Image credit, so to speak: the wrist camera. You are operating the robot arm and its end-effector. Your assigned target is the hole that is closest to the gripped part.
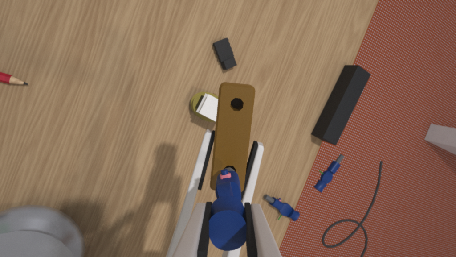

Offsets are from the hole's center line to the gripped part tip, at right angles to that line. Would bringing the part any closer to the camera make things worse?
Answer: Yes
